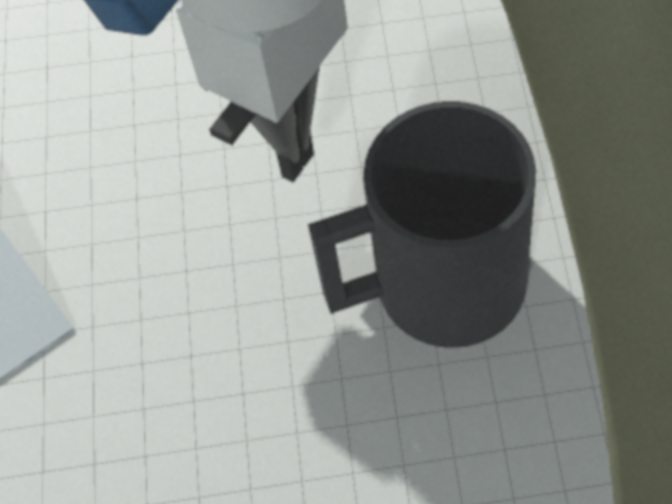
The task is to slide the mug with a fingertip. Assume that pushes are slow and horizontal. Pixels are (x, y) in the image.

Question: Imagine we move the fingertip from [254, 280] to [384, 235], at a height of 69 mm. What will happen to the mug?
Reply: It slides along with almost no turn.
